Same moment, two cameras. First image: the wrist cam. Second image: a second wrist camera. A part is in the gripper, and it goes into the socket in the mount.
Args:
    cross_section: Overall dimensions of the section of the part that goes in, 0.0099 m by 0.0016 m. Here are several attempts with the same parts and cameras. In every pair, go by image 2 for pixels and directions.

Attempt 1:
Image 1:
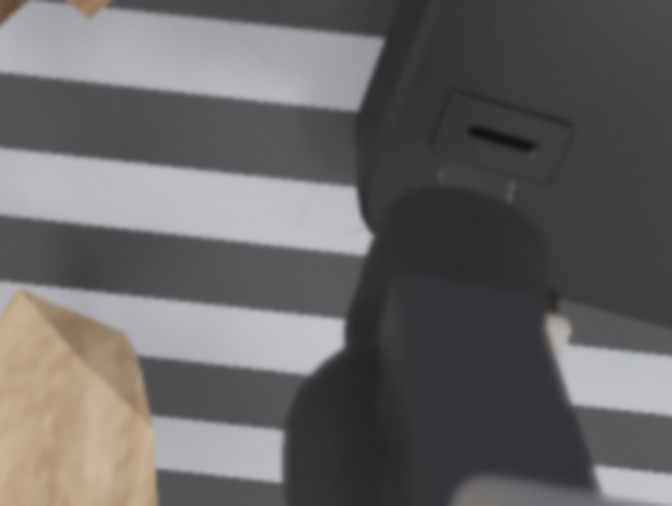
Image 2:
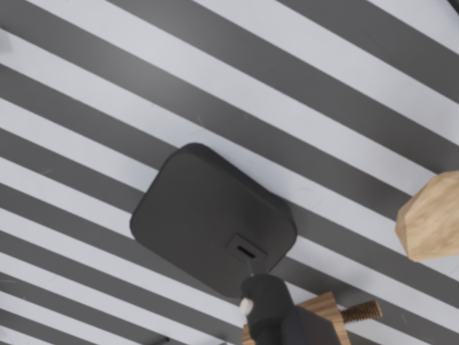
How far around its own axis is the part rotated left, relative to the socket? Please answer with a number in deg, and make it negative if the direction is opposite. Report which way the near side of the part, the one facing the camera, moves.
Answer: +7
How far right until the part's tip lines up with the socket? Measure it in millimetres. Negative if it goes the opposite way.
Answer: -5
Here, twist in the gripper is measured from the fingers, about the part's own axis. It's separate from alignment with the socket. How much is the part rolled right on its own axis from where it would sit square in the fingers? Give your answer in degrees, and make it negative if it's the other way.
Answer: 0
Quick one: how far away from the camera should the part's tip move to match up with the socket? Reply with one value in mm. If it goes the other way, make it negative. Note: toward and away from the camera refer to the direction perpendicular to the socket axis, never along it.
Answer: 0
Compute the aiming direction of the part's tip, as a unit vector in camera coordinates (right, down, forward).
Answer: [-0.14, -0.52, 0.84]

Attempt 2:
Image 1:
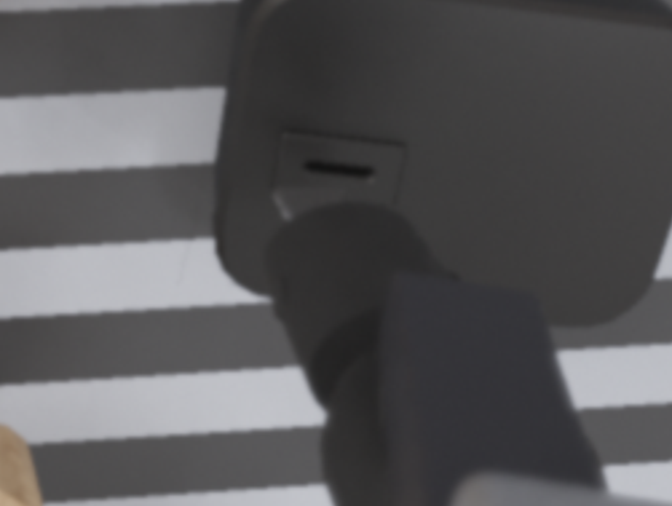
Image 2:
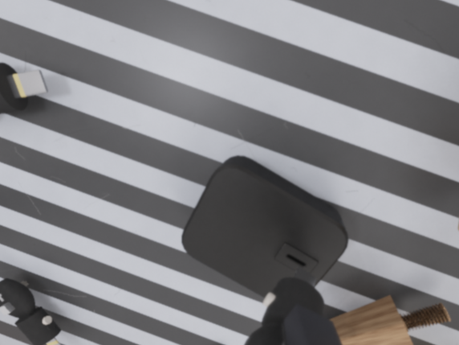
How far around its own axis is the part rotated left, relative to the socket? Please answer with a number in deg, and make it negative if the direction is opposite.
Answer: 0
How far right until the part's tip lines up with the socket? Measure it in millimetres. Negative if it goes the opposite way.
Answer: -5
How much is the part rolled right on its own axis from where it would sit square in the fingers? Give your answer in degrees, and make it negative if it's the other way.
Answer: +1
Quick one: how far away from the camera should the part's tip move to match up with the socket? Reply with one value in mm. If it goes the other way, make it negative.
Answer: -3
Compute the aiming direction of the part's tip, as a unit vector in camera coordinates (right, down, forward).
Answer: [0.35, -0.38, 0.86]

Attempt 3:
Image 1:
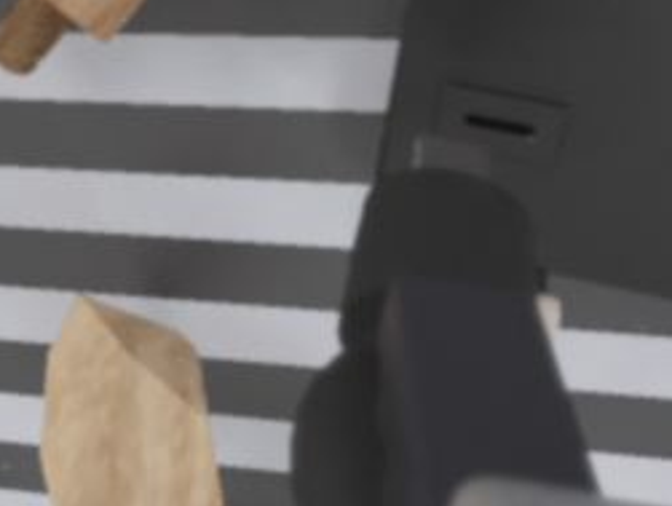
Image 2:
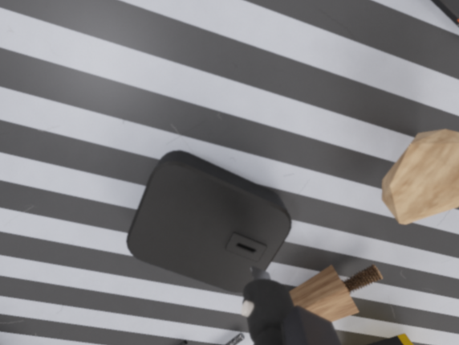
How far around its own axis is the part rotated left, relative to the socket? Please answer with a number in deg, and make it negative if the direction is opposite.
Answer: -2
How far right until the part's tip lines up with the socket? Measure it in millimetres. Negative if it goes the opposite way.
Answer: -4
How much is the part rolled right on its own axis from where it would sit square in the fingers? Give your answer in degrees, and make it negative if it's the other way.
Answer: 0
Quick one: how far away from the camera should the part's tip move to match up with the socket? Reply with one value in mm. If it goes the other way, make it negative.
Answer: -6
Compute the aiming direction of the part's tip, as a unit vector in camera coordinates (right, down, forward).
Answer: [-0.10, -0.43, 0.90]
